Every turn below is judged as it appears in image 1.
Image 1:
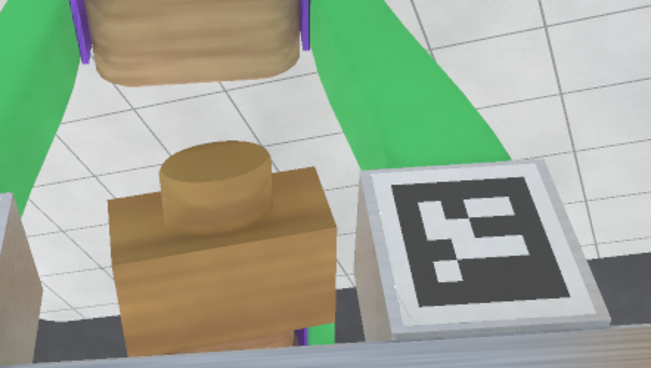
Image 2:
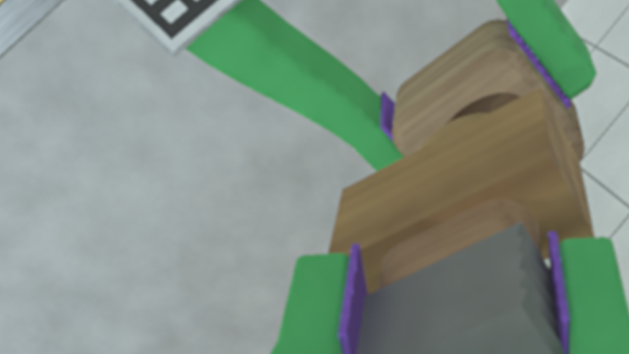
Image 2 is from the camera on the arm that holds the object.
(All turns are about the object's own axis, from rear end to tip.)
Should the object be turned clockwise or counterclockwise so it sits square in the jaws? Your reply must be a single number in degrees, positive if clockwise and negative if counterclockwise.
-25
